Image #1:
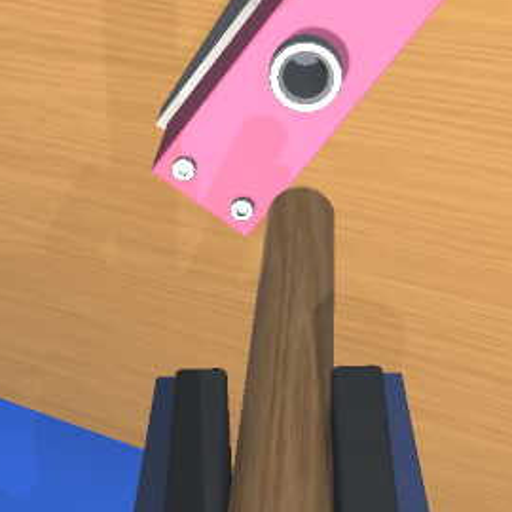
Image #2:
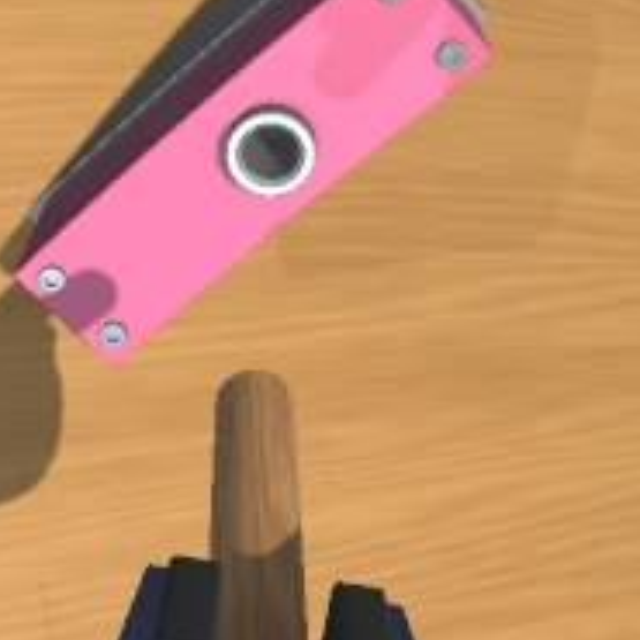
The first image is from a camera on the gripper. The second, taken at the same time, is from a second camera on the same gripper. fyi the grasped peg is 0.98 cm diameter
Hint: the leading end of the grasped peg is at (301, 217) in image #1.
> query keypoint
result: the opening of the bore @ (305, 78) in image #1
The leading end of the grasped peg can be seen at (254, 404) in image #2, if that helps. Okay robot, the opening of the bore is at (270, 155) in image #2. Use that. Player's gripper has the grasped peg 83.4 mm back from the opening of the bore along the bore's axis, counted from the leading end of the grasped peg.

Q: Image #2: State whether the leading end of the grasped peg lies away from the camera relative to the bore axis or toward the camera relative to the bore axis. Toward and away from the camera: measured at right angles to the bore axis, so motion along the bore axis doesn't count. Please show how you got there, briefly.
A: Image #2: leading end at (254, 404), bore at (270, 155)
Image #1: leading end at (301, 217), bore at (305, 78)
Let g be the gap along the axis, d the offset away from image #2's camera, and s the offset to the right in image #2
s ≈ -0.3 mm
In image #2 it looks 31.2 mm out along the axis: 0.32 g + 0.95 d = 31.2
In image #1 it looks 20.2 mm out along the axis: 0.3 g - 0.95 d + 0.14 s = 20.2
Solving: g = 83.0 mm, d = 4.9 mm
=> away
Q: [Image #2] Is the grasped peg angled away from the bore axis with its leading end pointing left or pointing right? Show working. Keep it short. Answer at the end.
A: Leading end at (254, 404)
30 mm back along its center line: (255, 533)
If it were straight, that would be at (247, 540)
The difference has a component of 7.4 px right
At about 9.36 px/mm, that's 7.4 / 9.36 = 0.8 mm
Its rear end leans asin(0.8 / 30) = 2° that way, so its leading end points left
=> left
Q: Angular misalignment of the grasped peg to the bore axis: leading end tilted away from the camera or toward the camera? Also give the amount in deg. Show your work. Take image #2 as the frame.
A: If it were straight, the grasped peg would be seen about 29° from end-on
It's seen about 27° from end-on
Its rear end leans 29 - 27 = 2° toward the camera, so its leading end points away from the camera
=> away, 2°
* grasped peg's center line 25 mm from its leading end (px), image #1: (294, 306)
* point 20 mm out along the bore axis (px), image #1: (305, 107)
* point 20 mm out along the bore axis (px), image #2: (268, 194)
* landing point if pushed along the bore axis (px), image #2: (267, 179)
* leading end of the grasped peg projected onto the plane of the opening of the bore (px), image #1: (304, 56)
